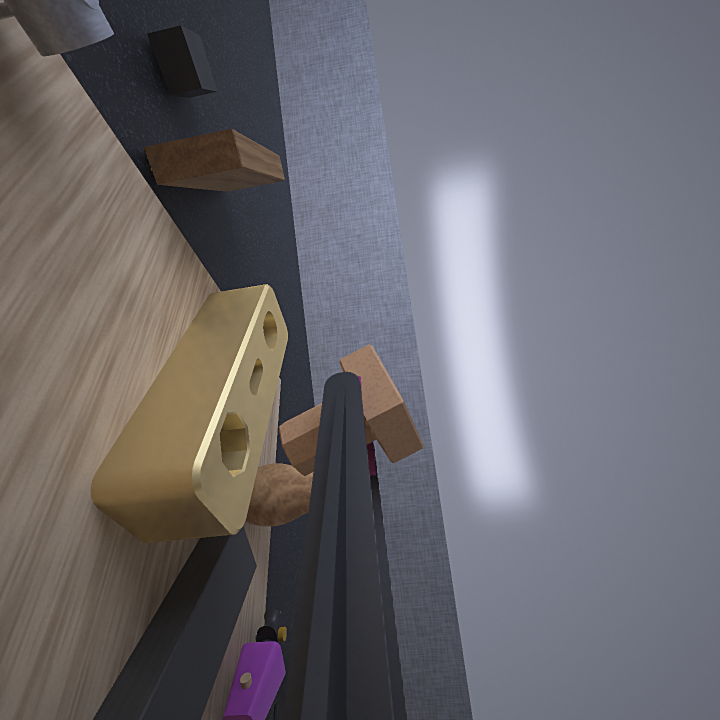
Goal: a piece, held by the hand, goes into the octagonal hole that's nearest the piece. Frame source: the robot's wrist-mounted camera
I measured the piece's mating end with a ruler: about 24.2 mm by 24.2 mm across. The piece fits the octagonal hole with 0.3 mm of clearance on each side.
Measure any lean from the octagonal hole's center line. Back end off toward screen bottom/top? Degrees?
Toward screen top, 19.8°
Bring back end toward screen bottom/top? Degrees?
Toward screen bottom, 19.8°
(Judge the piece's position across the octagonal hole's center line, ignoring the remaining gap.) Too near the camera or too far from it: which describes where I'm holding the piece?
Too far from it.
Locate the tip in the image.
(292, 449)
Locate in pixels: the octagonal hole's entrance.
(236, 442)
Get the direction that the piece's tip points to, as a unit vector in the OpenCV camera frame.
[-0.89, 0.46, 0.02]
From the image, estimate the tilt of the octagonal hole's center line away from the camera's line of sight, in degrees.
64.2°
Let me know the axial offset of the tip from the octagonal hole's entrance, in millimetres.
23 mm
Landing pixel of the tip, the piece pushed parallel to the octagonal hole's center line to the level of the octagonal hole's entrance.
(244, 454)
